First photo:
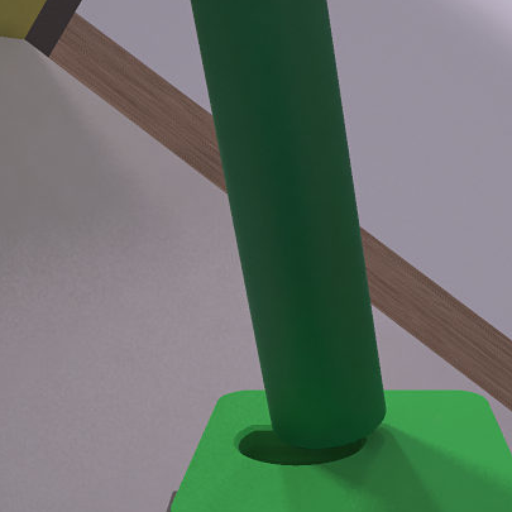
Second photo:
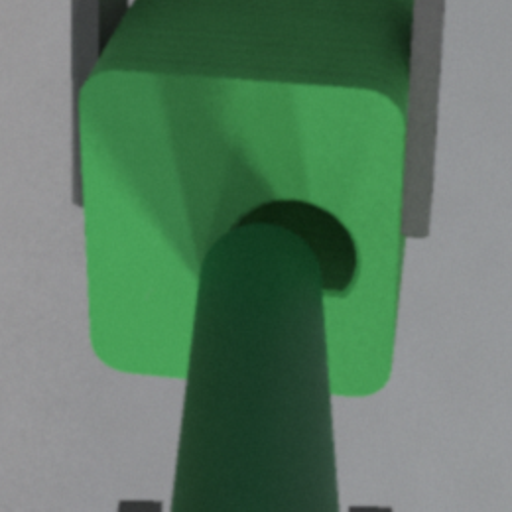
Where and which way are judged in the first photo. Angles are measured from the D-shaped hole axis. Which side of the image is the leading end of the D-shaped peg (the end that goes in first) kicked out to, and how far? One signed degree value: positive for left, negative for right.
-8°
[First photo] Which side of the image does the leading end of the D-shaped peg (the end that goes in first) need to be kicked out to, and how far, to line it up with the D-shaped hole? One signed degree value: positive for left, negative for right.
8°
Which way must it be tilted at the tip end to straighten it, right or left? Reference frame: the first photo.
left
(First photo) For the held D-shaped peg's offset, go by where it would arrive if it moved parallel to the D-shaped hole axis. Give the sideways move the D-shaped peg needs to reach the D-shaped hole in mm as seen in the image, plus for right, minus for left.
-3.8 mm
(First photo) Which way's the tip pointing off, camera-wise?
Away from the camera.
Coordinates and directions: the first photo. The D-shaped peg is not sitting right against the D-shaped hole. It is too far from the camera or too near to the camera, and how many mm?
Too far from the camera, by 2.2 mm.
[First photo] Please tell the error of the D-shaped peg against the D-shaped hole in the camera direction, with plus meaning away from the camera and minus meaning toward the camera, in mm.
+2.2 mm
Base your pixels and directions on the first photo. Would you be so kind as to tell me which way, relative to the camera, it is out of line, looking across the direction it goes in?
Away from the camera
